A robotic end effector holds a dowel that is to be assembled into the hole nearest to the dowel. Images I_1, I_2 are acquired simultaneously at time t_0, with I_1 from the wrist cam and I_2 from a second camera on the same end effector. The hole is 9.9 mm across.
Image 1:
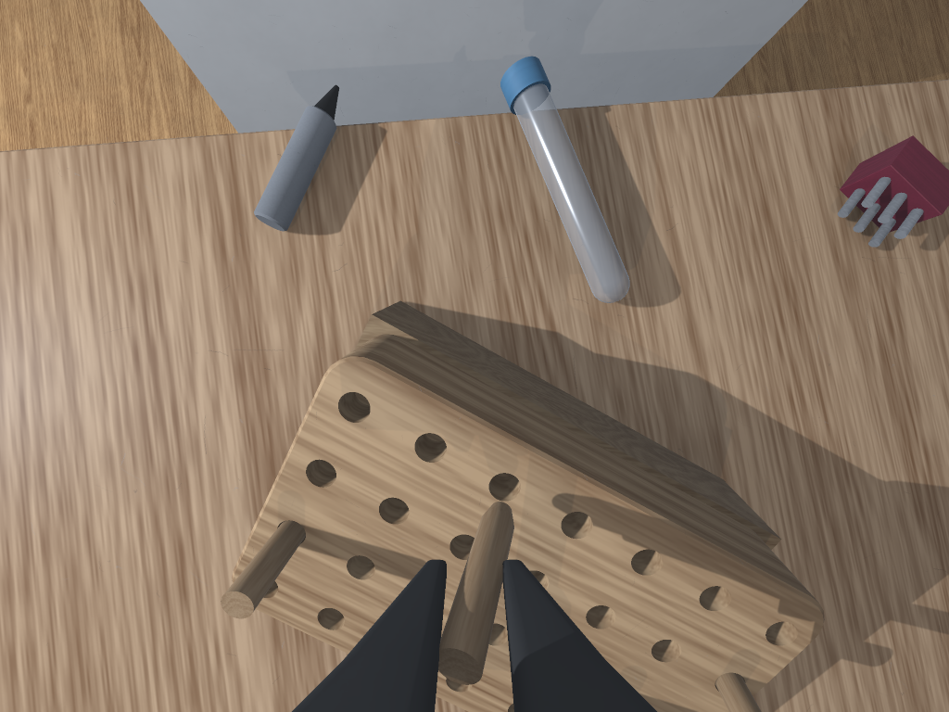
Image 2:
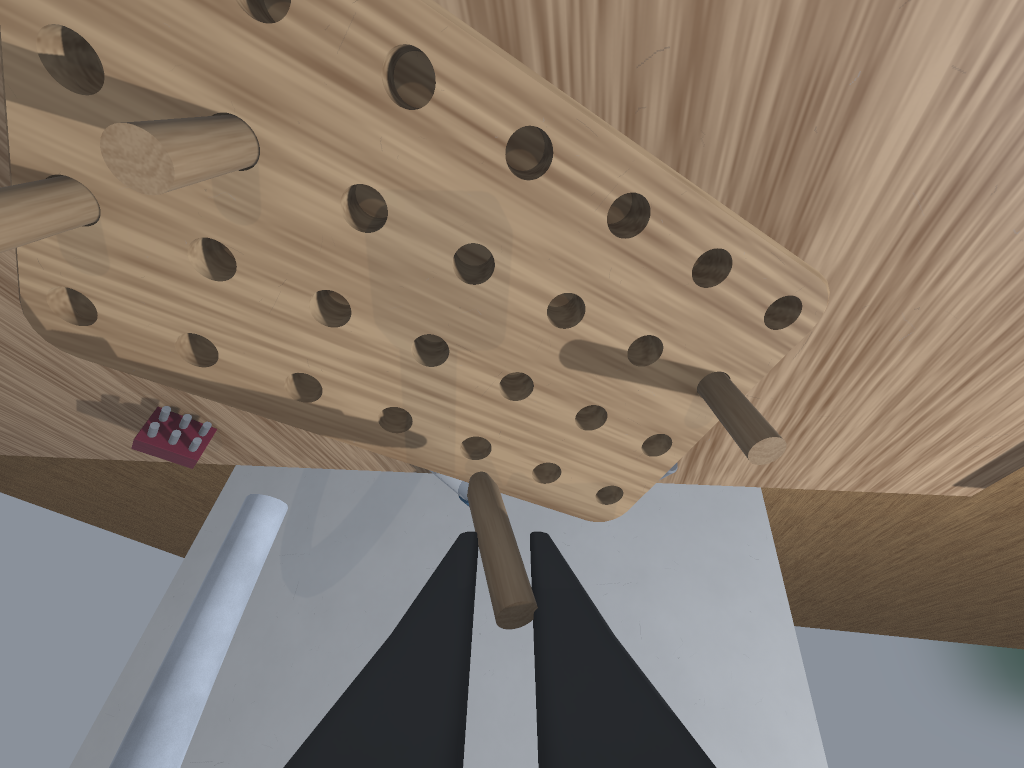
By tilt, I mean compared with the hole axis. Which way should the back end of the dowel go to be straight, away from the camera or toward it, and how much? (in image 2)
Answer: Away from the camera, 5 degrees.

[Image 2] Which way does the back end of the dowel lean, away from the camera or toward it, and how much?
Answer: Toward the camera, 5 degrees.

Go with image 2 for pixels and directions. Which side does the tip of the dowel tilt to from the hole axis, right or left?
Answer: Left

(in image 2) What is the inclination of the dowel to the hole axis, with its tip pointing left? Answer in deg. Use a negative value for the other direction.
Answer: 10

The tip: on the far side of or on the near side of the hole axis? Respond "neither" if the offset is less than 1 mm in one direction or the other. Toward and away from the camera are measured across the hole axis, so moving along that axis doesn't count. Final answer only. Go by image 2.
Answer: neither

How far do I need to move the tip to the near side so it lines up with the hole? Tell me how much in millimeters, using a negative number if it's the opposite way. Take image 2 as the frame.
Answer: 0.7

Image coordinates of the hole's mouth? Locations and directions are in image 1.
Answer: [504, 487]

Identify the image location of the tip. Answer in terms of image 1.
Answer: [501, 510]

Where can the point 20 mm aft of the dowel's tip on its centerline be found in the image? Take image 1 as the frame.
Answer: [484, 569]

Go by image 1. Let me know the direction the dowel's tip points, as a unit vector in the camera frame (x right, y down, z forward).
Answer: [0.25, -0.32, 0.91]

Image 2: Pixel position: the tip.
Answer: [479, 479]

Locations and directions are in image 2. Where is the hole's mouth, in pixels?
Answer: [475, 448]

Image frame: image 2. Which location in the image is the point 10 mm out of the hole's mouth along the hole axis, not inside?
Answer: [475, 472]

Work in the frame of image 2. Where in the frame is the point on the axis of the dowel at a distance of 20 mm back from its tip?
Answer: [494, 533]

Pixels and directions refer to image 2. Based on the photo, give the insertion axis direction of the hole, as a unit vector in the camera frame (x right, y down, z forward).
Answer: [-0.07, -0.56, 0.82]

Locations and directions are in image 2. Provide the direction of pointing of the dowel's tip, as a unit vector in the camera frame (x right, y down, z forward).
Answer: [-0.25, -0.48, 0.84]

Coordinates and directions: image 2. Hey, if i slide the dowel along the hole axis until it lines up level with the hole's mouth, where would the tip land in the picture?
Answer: [479, 450]

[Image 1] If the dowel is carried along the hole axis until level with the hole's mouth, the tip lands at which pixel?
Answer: [501, 485]

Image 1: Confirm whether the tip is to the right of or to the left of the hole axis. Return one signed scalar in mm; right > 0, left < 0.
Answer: -1.1

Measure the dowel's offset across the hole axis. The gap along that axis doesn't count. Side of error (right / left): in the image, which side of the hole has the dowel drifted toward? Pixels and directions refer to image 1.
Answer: Left

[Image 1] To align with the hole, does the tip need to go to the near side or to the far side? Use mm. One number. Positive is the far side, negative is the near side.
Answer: 0.7

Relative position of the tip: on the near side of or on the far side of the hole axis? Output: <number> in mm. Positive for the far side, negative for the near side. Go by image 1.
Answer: -0.7
